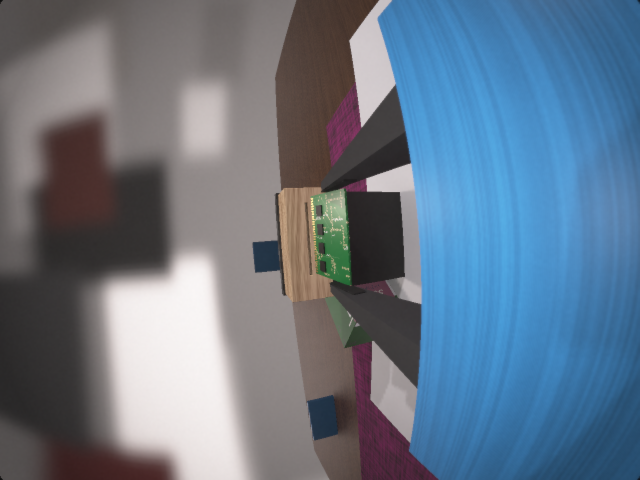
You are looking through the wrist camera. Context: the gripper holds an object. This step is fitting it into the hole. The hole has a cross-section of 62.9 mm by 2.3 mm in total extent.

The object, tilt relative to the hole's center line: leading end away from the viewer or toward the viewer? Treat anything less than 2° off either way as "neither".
toward

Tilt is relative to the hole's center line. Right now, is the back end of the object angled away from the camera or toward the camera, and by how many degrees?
Away from the camera, 9.7 degrees

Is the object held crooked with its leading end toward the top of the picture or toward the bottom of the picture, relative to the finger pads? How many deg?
up, 3.2°

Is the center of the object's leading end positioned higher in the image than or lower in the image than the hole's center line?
higher

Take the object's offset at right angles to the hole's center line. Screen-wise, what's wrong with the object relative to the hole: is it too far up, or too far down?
It's too far up on the screen.

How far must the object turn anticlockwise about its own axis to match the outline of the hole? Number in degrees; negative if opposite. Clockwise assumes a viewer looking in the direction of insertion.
-1.4

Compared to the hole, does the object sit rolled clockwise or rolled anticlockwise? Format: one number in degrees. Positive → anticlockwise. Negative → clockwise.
+1.4

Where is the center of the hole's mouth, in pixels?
[308, 239]

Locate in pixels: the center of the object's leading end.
[314, 235]

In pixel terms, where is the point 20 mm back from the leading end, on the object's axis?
[326, 236]

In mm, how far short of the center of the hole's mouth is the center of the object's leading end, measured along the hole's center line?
Unclear at this size: probably 7 to 29 mm. A closer look would settle it.

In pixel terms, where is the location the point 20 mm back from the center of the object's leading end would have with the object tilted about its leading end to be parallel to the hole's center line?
[321, 235]

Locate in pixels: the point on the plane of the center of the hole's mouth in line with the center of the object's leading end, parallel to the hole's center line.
[308, 235]

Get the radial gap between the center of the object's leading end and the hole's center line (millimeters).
3.1 mm
